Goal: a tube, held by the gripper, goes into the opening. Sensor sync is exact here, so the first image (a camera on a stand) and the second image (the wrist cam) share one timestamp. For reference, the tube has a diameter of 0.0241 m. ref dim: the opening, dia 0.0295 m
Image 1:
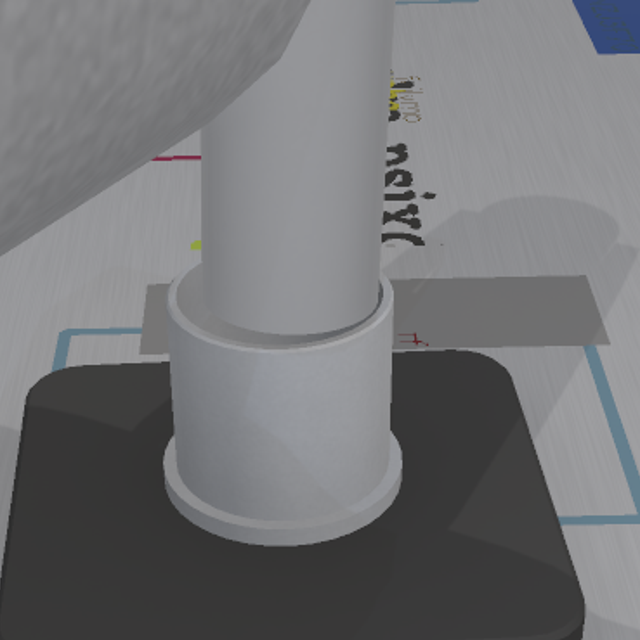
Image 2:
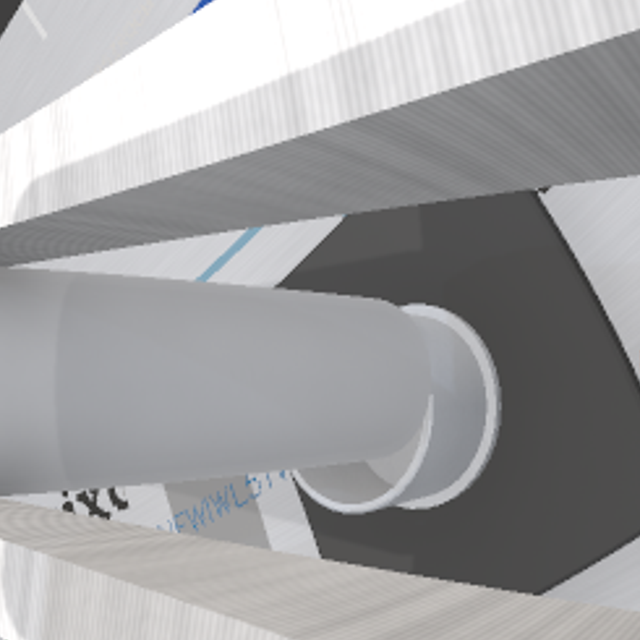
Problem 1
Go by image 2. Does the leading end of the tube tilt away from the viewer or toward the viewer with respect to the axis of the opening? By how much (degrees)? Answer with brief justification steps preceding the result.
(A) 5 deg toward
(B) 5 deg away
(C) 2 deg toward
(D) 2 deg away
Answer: If it were straight, the tube would be seen about 27° from end-on
It's seen about 32° from end-on
Its back end leans 32 - 27 = 5° away from the viewer, so its leading end points toward the viewer
Answer: A

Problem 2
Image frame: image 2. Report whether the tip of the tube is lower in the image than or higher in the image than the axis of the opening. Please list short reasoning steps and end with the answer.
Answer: Leading end at [370, 379], opening at [349, 411]
Gap along the axis ≈ 3.7 mm
Pushed straight in, it lands at [379, 379]
Its miss has a component of 30.8 px toward the top of the picture
Scale that way ≈ 6.47 px/mm
Offset = 30.8 / 6.47 = 4.8 mm
Answer: Higher

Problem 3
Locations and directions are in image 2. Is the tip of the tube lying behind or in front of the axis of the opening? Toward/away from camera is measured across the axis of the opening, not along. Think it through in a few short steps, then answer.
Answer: Image 2: leading end at [370, 379], opening at [349, 411]
Image 1: leading end at [290, 295], opening at [279, 292]
Let g be the gap along the axis, d the offset away from image 2's camera, and s the offset downward in image 2
s ≈ -4.8 mm
In image 2 it looks -3.9 mm out along the axis: 0.48 g + 0.88 d + 0.03 s = -3.9
In image 1 it looks -0.5 mm out along the axis: 0.88 g + 0.43 d + 0.22 s = -0.5
Solving: g = 3.7 mm, d = -6.3 mm
Answer: In front
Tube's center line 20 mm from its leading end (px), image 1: [293, 155]
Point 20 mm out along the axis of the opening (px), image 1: [277, 161]
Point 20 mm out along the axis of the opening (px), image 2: [289, 414]
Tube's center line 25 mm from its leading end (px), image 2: [282, 379]
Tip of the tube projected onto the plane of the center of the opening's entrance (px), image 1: [290, 319]
